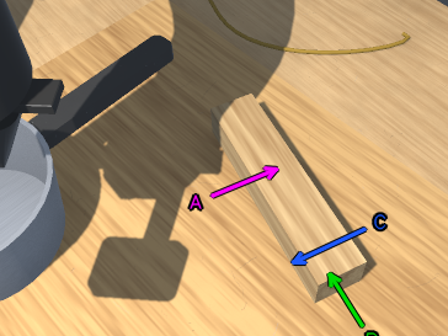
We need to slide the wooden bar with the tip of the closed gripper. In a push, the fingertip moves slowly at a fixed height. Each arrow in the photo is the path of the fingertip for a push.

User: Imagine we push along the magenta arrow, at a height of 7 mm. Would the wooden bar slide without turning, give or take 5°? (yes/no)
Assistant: no
